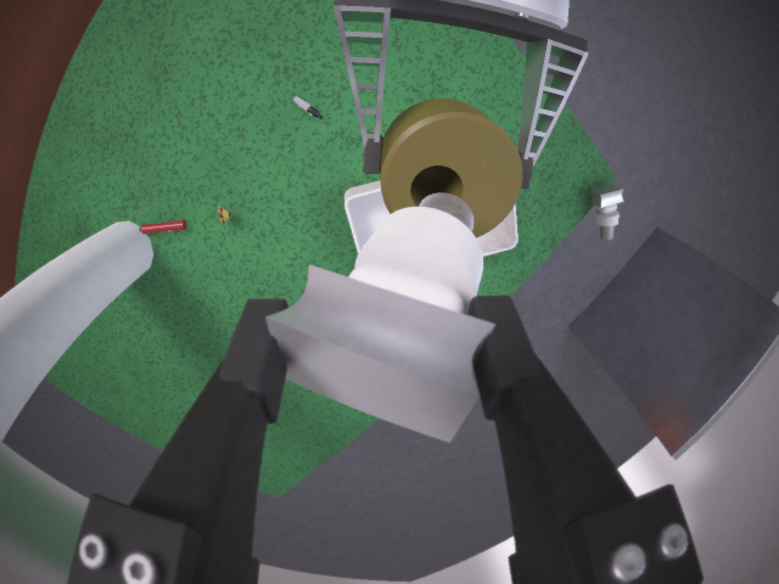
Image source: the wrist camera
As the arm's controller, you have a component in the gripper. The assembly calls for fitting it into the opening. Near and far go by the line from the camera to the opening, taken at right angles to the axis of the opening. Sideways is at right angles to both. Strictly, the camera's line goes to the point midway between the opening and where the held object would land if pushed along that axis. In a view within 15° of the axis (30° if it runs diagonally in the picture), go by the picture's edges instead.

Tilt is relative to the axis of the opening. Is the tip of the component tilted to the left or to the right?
The tip is tilted to the right.

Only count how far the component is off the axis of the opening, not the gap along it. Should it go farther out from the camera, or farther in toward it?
Farther in toward the camera, 2.4 mm.

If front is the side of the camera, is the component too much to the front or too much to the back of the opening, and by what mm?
Too much to the back, 2.4 mm.

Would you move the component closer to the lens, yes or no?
Yes
